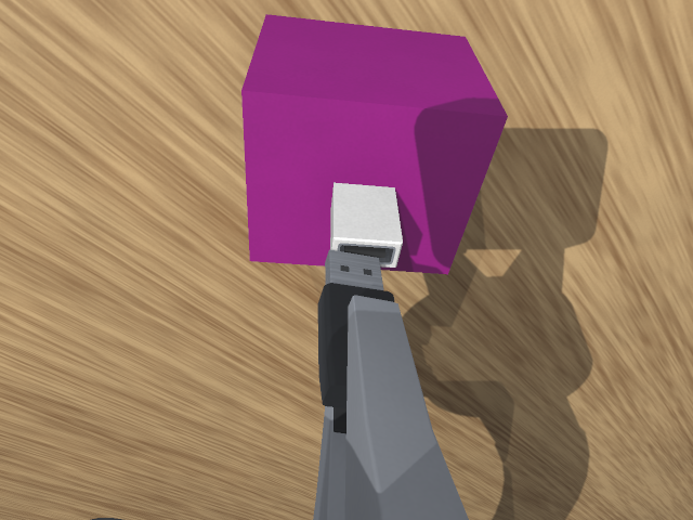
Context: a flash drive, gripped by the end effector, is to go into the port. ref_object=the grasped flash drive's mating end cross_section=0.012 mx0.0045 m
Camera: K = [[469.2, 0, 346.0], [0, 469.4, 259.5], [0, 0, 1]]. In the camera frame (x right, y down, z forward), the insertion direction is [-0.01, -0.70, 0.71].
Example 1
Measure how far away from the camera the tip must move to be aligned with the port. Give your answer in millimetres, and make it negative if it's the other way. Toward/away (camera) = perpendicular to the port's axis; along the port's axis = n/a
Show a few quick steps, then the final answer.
Tip at (351,260), port at (365,254)
Gap along the axis ≈ 0.4 mm
Pushed straight in, it lands at (351,258)
Its miss has a component of 4.1 px further from the camera
Scale that way ≈ 3.07 px/mm
Offset = 4.1 / 3.07 = 1.3 mm
Answer: -1.3
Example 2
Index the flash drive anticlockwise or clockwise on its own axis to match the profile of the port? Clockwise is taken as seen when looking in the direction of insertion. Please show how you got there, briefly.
Across its tip, its midline runs from (326,256) to (376,264)
Matched to the port, that would run from (326,259) to (377,261)
So it's rolled about 9° clockwise
Answer: anticlockwise
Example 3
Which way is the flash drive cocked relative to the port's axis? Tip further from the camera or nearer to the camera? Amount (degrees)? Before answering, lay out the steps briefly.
Tip at (351,260)
10 mm back along its center line: (354,291)
If it were straight, that would be at (353,292)
The difference has a component of 0.8 px nearer to the camera
At about 3.04 px/mm, that's 0.8 / 3.04 = 0.3 mm
Its tail end leans asin(0.3 / 10) = 2° that way, so its tip points further from the camera
Answer: further, 2 degrees
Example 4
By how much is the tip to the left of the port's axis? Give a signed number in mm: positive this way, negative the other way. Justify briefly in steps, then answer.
Tip at (351,260), port at (365,254)
Gap along the axis ≈ 0.4 mm
Pushed straight in, it lands at (351,258)
Its miss has a component of 14.1 px to the left
Scale that way ≈ 4.3 px/mm
Offset = 14.1 / 4.3 = 3.3 mm
Answer: 3.3
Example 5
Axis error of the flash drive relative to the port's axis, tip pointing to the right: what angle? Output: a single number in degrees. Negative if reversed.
-2
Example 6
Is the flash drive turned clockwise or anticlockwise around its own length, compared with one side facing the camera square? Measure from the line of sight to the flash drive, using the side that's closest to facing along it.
clockwise
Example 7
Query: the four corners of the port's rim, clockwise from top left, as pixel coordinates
(340,244), (393,248), (390,263), (338,259)
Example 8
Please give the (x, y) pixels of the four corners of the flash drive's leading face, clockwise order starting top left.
(329,248), (379,257), (373,270), (324,263)
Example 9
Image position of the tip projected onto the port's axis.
(365,255)
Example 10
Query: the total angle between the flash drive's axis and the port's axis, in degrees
3 degrees
